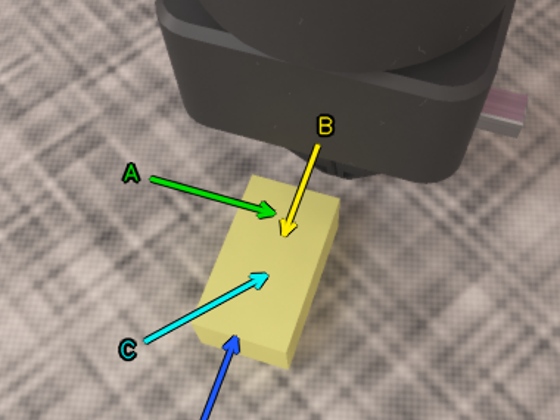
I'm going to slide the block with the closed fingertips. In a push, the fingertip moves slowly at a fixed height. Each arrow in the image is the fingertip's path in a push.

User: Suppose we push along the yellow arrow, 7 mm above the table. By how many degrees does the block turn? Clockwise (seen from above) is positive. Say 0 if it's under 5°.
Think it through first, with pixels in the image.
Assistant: The push goes from (317, 146) to (284, 234).
In the image, it goes mostly down.
The center of mass is at (270, 271).
The push's line passes through the center of mass.
Pushing down, through the center of mass, slides it with almost no turn.
Answer: 0
